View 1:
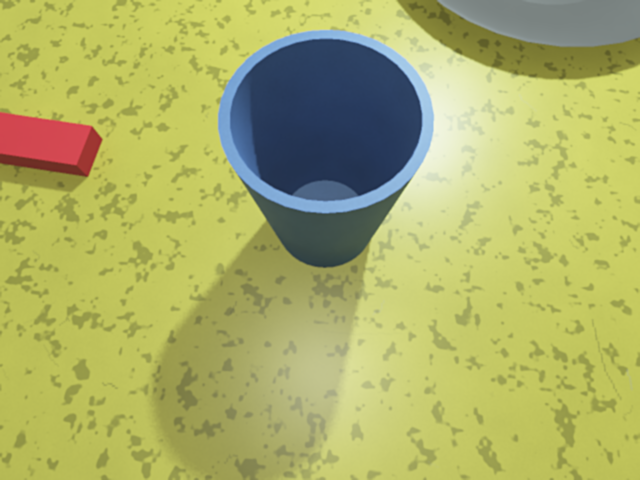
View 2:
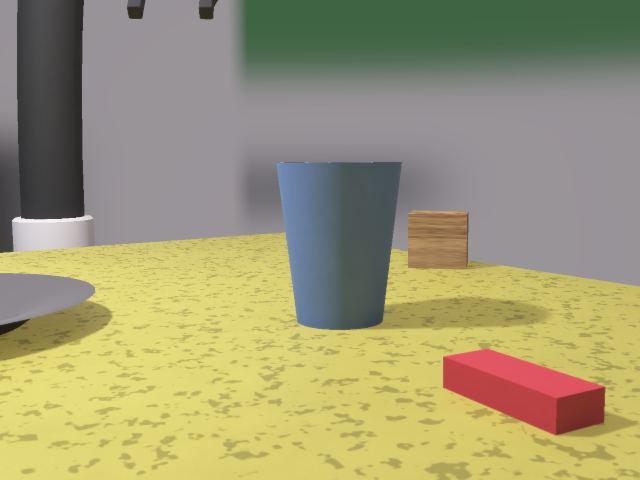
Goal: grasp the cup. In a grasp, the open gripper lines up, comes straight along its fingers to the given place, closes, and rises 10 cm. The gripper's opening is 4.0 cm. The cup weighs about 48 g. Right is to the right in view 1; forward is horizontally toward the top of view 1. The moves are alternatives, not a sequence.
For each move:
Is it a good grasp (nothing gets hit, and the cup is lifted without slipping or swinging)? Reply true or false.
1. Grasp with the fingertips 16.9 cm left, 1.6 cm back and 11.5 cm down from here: false
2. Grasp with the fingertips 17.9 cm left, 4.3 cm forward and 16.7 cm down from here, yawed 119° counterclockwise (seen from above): false
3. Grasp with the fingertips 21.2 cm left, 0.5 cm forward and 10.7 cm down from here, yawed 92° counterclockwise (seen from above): true
